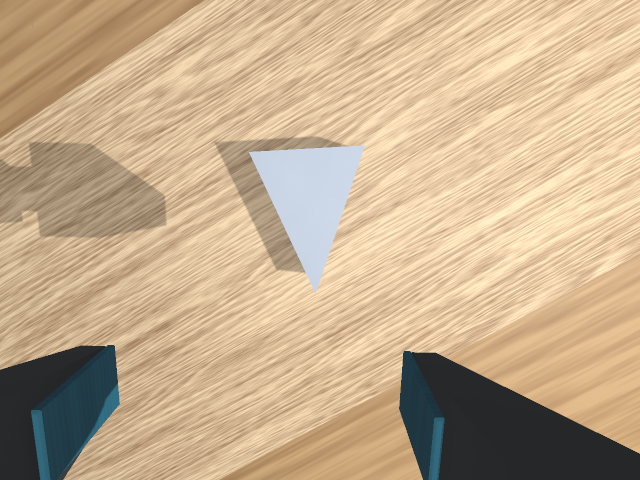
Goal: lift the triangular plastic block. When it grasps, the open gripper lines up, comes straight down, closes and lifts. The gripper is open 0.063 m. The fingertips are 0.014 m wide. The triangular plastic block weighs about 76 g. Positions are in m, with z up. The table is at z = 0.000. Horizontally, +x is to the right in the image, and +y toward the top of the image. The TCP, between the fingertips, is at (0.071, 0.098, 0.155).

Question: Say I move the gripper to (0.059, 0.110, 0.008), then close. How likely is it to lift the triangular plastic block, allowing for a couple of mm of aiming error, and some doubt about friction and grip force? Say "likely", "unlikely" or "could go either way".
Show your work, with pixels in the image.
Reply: Open fingertips: (223, 222) and (328, 225)
Their height above the table: 0.008 m
Way in: a finger hits the triangular plastic block at (330, 221).
Answer: unlikely

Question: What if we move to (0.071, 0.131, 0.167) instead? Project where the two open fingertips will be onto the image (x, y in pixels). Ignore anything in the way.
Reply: (63, 239) and (423, 248)

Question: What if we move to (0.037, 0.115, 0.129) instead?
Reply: (39, 269) and (264, 274)

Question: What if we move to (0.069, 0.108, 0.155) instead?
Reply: (106, 333) and (395, 339)

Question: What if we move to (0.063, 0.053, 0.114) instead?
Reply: (171, 427) and (349, 430)

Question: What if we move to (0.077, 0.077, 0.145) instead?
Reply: (173, 426) and (414, 430)

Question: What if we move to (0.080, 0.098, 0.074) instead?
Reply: (237, 273) and (382, 276)
